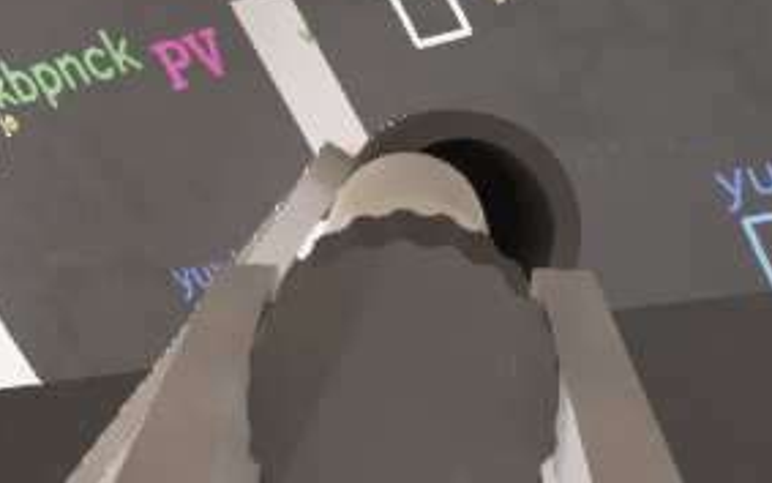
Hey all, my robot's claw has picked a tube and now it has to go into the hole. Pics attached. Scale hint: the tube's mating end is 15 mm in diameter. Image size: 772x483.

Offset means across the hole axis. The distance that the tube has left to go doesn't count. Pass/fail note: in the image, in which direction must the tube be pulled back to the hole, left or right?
Right
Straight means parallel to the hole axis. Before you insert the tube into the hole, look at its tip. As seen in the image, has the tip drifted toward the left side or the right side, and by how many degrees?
The right side, 4 degrees
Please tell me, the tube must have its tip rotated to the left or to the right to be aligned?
To the left.
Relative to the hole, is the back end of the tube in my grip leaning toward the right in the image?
No
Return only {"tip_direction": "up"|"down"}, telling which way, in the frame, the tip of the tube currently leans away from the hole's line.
{"tip_direction": "up"}
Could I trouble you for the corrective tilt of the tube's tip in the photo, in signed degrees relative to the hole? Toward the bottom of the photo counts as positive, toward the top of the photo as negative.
+5°
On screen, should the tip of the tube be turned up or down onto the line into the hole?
down
